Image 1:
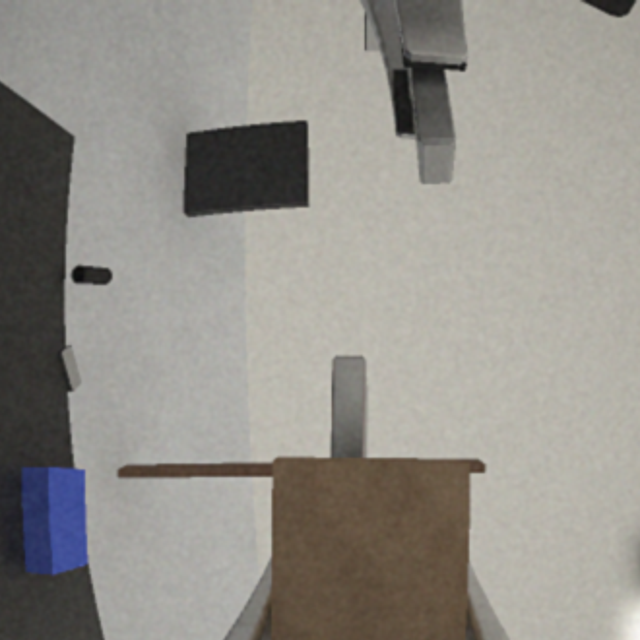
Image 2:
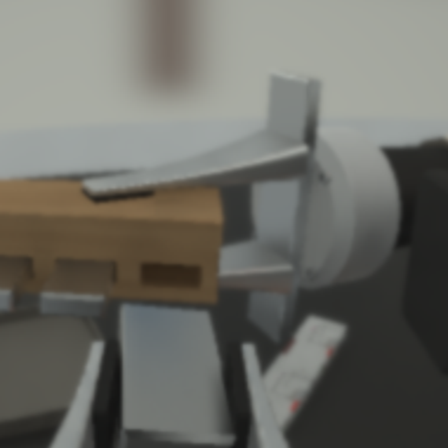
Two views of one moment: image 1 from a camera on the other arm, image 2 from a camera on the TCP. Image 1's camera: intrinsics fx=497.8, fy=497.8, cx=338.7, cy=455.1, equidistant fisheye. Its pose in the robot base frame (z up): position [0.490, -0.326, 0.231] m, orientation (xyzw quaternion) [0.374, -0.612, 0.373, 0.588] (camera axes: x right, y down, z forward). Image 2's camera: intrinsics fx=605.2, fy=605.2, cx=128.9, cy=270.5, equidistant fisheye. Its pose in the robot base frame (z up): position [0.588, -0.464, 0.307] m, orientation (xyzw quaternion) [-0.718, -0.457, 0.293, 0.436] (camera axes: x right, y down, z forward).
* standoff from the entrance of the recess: 53.6 mm
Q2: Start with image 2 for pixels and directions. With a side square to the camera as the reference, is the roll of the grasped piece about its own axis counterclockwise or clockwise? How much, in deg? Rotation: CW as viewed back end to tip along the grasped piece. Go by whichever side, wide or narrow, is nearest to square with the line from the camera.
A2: clockwise, 13 degrees
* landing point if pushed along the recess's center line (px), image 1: (450, 463)
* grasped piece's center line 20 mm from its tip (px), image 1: (426, 85)
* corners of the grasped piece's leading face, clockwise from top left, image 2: (124, 304), (204, 311), (200, 334), (121, 328)
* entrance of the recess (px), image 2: (170, 276)
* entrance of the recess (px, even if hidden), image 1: (343, 462)
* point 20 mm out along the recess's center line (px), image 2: (167, 310)
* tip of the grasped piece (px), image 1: (437, 165)
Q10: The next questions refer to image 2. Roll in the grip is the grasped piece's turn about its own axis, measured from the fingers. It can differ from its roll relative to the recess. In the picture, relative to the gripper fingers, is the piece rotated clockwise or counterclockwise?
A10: It's rotated clockwise.
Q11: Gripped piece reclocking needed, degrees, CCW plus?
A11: +8°
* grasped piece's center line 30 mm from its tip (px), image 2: (174, 427)
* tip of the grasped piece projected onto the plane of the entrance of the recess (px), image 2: (172, 220)
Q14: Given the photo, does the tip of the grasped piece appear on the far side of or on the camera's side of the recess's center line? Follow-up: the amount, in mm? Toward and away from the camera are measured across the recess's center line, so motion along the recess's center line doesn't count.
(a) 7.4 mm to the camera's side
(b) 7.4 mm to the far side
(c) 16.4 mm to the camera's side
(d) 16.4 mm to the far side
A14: c
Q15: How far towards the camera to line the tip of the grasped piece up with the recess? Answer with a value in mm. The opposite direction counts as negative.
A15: -16.4
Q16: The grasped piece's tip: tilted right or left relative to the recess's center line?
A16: left
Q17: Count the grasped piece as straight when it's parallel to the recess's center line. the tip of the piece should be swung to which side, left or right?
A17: right
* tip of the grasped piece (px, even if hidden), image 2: (163, 320)
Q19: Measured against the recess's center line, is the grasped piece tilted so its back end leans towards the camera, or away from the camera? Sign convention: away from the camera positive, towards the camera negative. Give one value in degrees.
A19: 2
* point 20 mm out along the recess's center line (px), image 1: (344, 335)
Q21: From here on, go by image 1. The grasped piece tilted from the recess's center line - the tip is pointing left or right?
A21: right
